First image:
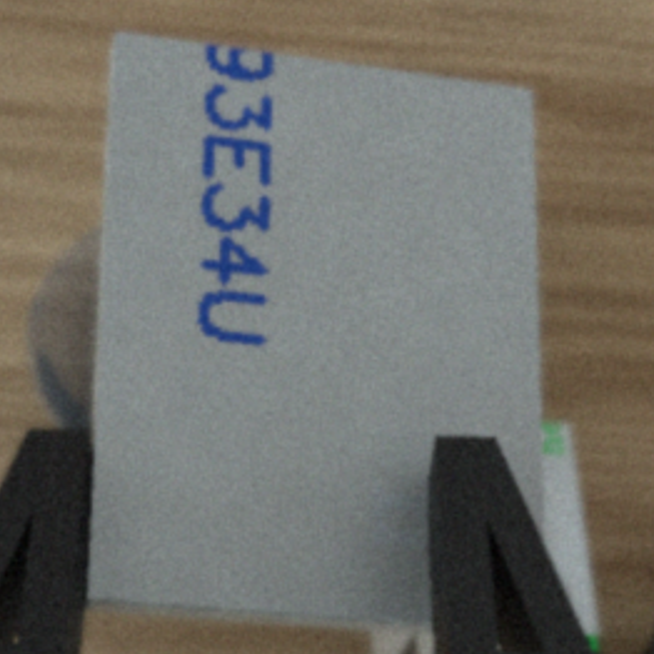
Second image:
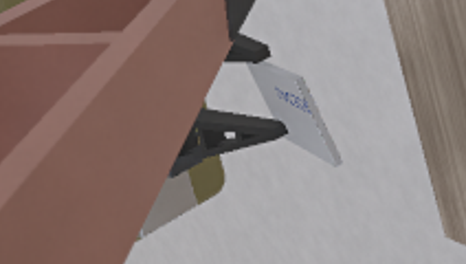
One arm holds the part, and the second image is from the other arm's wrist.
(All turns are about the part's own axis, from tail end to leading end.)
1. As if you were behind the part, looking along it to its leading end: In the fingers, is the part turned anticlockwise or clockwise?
clockwise
